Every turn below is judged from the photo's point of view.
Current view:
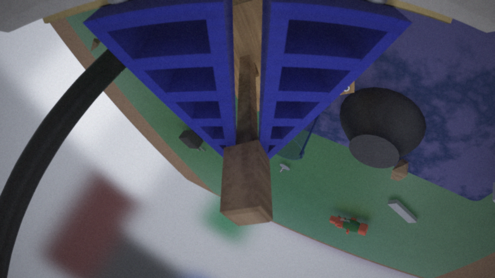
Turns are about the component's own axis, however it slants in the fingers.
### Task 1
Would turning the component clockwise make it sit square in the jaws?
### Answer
yes
